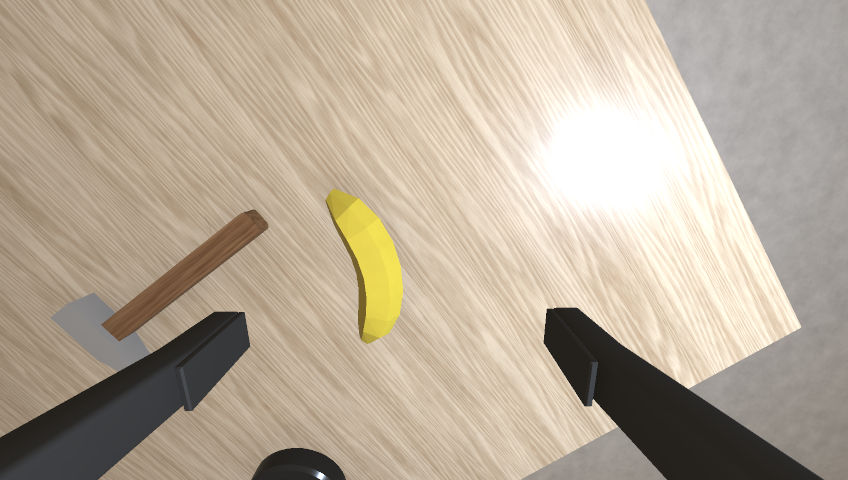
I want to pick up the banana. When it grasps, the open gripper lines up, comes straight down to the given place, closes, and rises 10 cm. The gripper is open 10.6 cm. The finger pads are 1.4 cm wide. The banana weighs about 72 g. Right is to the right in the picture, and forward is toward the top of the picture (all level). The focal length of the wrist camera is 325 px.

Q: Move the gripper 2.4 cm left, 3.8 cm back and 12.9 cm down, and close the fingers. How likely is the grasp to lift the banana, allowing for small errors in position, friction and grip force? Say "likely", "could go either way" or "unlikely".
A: could go either way

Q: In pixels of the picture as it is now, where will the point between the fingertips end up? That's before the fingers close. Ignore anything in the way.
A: [378, 285]

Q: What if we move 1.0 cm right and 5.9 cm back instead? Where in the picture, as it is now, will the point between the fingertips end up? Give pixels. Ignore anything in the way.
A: [423, 458]

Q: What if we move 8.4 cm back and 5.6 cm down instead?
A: [406, 406]

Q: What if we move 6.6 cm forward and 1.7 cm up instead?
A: [385, 129]

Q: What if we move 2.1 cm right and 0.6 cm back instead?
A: [454, 342]

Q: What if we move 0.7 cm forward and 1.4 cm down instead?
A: [398, 292]

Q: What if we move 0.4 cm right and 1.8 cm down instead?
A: [409, 304]

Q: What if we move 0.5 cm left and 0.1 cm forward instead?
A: [382, 325]

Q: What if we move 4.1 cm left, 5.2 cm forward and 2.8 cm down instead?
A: [297, 175]
